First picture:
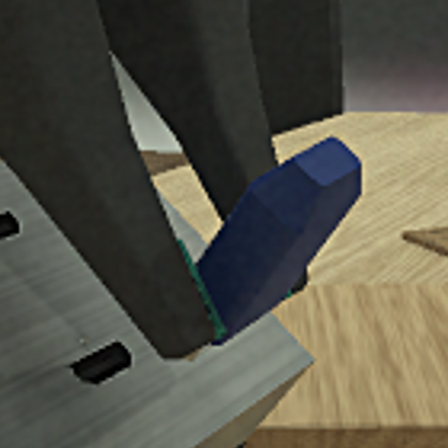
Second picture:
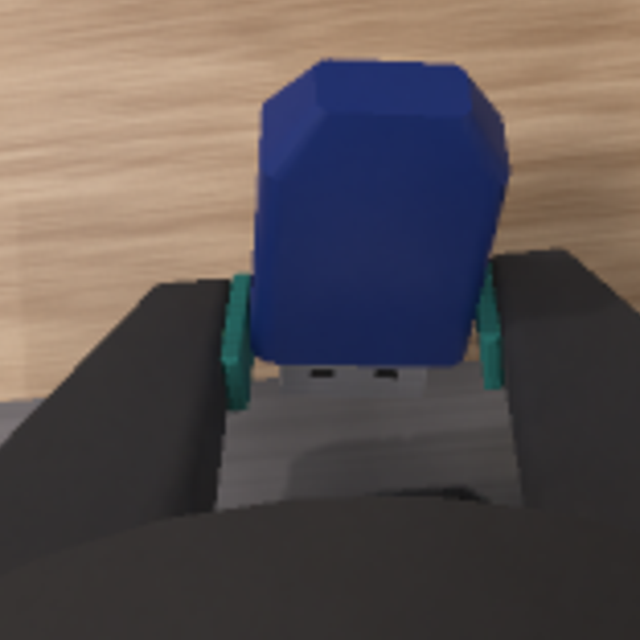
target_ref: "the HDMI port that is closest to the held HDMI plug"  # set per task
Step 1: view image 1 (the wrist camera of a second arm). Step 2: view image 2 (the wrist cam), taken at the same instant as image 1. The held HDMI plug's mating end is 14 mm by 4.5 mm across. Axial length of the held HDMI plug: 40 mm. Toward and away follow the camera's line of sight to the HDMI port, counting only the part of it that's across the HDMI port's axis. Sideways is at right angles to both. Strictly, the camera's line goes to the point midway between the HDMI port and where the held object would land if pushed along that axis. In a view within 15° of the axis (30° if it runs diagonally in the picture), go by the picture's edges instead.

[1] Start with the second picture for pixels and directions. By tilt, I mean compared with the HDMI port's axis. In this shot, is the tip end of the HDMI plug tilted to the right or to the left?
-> It's tilted to the left.
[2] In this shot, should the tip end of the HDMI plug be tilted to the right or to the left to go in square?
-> It should be tilted to the right.
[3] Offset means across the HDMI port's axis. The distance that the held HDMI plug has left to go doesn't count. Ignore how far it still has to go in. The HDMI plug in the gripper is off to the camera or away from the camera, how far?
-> Away from the camera, 8.5 mm.
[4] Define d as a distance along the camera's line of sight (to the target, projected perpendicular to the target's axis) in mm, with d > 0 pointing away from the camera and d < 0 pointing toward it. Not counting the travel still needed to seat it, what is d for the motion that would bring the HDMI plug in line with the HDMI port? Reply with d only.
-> -8.5
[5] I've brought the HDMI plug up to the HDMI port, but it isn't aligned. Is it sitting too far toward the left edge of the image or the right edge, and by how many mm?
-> The left edge, 4.8 mm
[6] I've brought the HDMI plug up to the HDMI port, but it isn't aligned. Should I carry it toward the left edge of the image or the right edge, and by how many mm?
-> The right edge, 4.8 mm
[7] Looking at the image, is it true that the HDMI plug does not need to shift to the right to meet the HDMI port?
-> No
